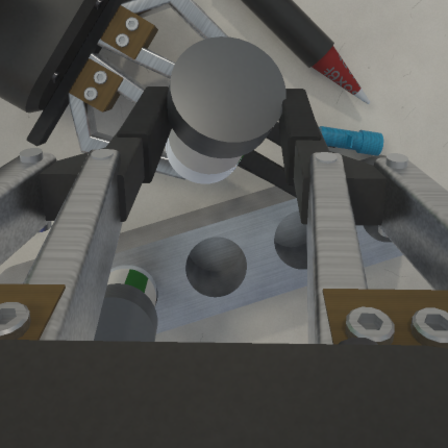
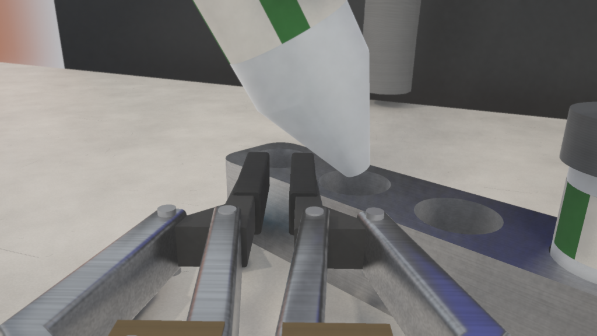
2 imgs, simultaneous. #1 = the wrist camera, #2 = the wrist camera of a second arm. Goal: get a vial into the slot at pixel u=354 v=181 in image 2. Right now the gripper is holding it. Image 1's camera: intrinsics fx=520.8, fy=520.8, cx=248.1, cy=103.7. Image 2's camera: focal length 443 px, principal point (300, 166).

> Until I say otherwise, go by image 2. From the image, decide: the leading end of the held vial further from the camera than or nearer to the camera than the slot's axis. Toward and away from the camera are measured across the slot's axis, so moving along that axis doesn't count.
nearer

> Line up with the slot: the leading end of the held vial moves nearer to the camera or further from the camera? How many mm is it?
further, 66 mm

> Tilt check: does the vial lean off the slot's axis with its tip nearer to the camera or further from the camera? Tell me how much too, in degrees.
further, 11.2 deg

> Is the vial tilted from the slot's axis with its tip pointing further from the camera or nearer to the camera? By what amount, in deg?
further, 11.2 deg

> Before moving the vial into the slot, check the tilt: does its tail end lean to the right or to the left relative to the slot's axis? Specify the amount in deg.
left, 26.8 deg
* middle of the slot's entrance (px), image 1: (304, 239)
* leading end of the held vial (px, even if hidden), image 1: (194, 168)
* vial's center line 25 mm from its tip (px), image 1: (203, 147)
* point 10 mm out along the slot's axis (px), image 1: (308, 246)
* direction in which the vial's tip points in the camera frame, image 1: [-0.22, 0.42, 0.88]
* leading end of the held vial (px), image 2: (356, 168)
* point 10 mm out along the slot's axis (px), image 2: (355, 158)
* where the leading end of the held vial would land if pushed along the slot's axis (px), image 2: (351, 268)
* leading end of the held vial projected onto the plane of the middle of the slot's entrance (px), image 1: (195, 157)
